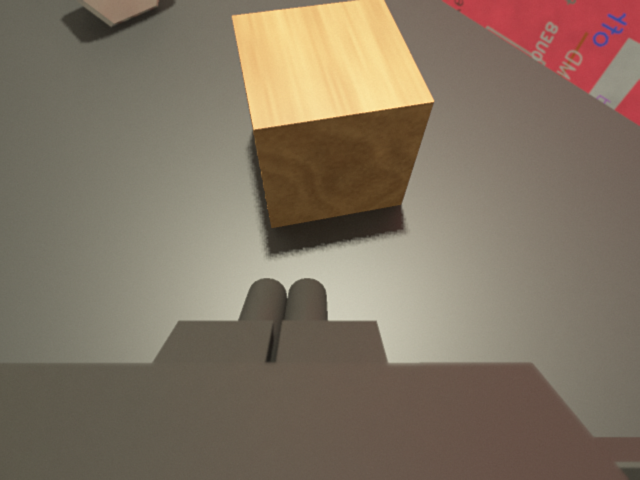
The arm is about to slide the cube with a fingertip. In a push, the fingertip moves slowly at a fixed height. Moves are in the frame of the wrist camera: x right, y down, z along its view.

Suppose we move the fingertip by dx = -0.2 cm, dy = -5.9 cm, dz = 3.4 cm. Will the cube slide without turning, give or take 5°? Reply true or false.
false

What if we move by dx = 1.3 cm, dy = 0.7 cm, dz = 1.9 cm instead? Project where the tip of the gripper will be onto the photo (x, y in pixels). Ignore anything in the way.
(328, 313)

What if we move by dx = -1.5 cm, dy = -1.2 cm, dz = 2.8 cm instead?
(255, 259)
